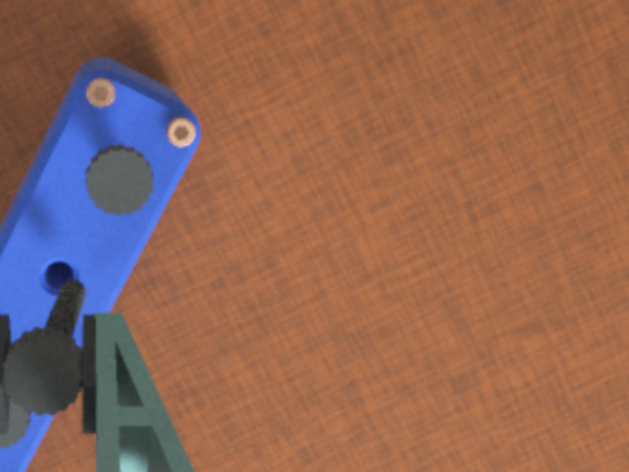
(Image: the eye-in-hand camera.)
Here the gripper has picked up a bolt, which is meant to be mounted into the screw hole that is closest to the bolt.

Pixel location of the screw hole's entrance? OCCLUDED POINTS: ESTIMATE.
(59, 277)
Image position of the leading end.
(73, 290)
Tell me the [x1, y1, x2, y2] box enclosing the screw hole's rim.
[44, 263, 74, 291]
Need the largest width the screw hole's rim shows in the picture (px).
30
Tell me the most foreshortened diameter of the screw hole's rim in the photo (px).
28
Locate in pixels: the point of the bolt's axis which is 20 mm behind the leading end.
(59, 330)
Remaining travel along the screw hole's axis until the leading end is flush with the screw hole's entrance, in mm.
7.5 mm
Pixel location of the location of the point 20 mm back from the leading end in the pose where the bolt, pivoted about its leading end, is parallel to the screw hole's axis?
(72, 330)
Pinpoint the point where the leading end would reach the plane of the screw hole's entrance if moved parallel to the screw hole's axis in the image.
(73, 278)
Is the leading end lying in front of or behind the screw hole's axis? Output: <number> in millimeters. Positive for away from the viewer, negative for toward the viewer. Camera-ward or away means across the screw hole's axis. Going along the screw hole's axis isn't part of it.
+0.1
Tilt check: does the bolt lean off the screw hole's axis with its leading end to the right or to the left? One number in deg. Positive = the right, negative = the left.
+7.4
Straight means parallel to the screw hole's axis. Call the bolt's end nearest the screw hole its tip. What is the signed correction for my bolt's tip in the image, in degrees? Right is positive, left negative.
-7.4°
